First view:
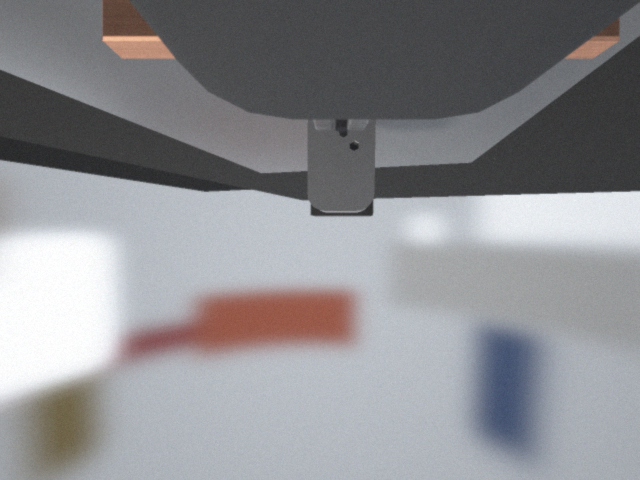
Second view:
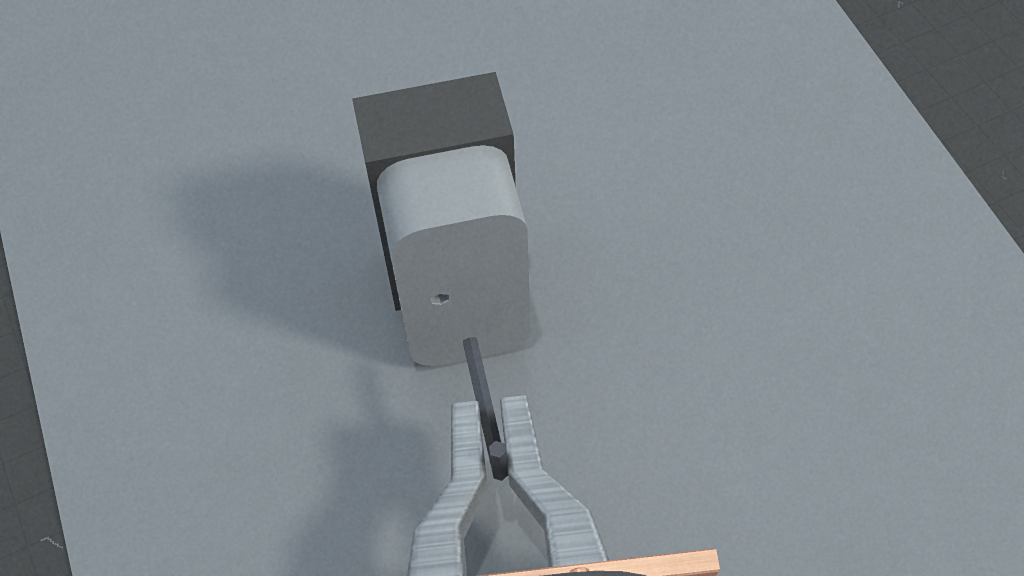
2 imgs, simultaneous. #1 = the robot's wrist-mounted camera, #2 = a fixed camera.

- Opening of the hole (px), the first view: x=354, y=145
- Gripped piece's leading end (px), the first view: x=343, y=133
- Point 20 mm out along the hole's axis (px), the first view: x=355, y=133
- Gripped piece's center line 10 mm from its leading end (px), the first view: x=343, y=124
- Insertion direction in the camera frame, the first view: [0.11, -0.06, 0.99]
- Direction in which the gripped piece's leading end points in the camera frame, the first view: [0.11, -0.03, 0.99]
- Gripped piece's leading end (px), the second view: x=469, y=340
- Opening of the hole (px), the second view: x=440, y=299
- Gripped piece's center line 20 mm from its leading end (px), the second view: x=484, y=402
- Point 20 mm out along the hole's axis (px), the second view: x=453, y=358
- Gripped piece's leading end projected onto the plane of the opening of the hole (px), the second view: x=460, y=299
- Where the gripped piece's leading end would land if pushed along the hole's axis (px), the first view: x=344, y=142
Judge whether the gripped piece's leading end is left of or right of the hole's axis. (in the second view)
Right
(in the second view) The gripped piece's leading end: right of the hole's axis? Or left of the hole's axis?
Right
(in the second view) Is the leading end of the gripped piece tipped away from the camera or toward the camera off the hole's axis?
Toward
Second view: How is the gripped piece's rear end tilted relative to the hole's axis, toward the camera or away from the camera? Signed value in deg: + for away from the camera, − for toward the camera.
2
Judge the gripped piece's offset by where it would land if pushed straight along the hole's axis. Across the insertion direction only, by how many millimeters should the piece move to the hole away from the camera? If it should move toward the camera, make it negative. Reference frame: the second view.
-2.4 mm
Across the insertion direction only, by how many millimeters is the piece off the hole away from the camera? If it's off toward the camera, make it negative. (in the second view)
+2.4 mm
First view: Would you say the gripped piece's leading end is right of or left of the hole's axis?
Left
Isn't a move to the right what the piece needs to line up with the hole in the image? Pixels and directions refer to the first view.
Yes
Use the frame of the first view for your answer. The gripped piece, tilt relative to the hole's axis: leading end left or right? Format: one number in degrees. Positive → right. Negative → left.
0
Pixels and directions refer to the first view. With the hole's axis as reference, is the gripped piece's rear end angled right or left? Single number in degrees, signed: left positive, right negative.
0
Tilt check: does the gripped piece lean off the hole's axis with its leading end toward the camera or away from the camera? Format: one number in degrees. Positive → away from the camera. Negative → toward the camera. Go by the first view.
-2
